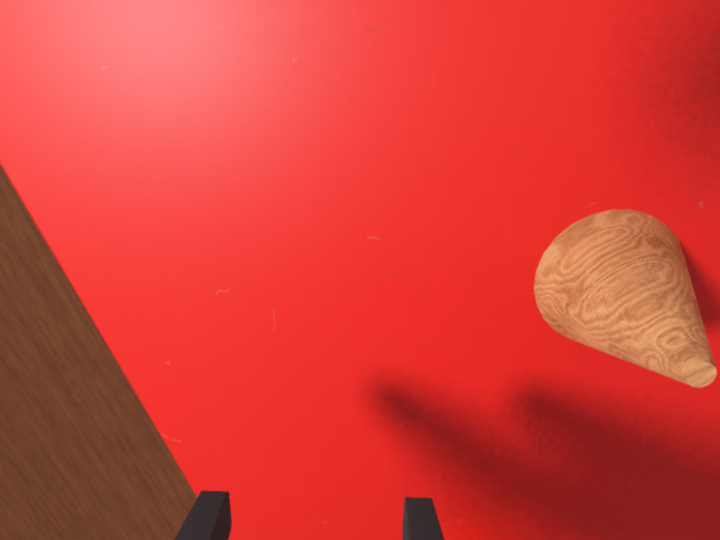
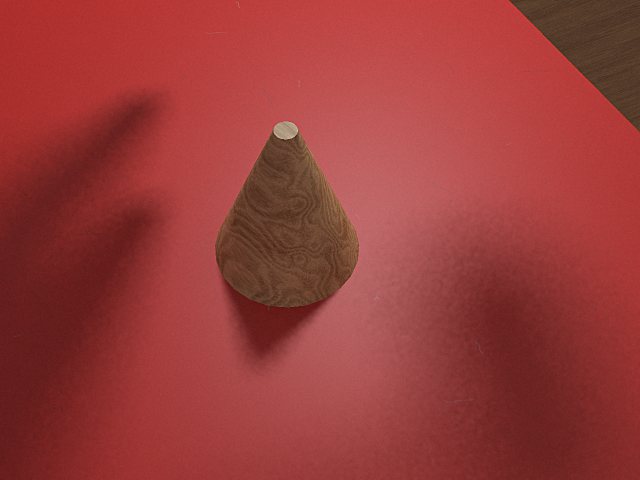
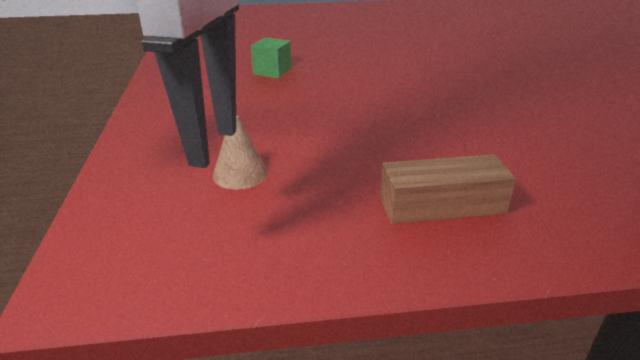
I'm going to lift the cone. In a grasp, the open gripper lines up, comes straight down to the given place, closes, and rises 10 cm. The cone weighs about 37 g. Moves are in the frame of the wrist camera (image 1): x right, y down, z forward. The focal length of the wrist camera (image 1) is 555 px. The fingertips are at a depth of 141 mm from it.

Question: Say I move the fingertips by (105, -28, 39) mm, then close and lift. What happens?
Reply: It slips out as the fingers close.

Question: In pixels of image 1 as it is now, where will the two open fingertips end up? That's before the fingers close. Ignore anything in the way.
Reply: (583, 370) and (719, 374)

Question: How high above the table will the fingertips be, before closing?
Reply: 41 mm

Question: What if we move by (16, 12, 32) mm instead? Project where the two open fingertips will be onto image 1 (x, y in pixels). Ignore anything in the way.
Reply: (306, 502) and (447, 507)

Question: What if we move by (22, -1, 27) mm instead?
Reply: (324, 467) and (470, 471)
